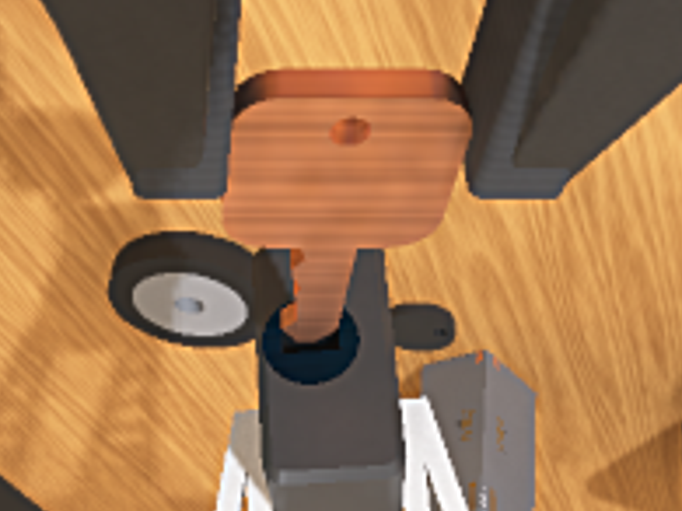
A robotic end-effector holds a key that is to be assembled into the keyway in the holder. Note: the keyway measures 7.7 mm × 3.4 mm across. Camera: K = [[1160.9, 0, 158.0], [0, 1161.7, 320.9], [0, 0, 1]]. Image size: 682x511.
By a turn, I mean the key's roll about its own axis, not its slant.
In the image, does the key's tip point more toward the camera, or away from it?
Away
